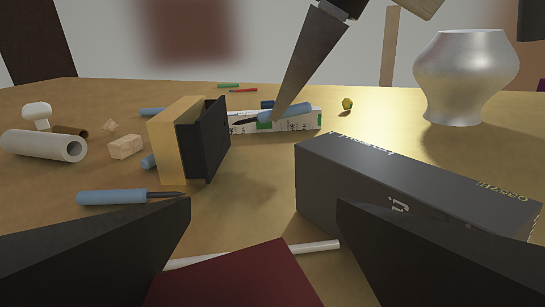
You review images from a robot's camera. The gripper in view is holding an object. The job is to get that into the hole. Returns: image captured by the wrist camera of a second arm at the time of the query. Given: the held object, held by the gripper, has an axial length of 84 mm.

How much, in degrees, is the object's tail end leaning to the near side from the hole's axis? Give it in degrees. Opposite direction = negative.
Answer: 10

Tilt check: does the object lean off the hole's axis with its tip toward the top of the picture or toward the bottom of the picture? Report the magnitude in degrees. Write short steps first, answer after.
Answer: Tip at (232, 124)
50 mm back along its center line: (277, 114)
If it were straight, that would be at (280, 123)
The difference has a component of 8.9 px toward the top of the picture
At about 1.0 px/mm, that's 8.9 / 1.0 = 8.9 mm
Its tail end leans asin(8.9 / 50) = 10° that way, so its tip points toward the bottom of the picture
Answer: 10° down

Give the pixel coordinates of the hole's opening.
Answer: (224, 124)

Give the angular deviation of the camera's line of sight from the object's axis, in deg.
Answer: 67

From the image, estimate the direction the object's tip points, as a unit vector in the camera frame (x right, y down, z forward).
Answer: [-0.94, 0.17, 0.29]

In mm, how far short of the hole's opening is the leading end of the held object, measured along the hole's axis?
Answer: 5.8 mm

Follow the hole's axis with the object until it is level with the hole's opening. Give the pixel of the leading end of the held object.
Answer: (226, 124)
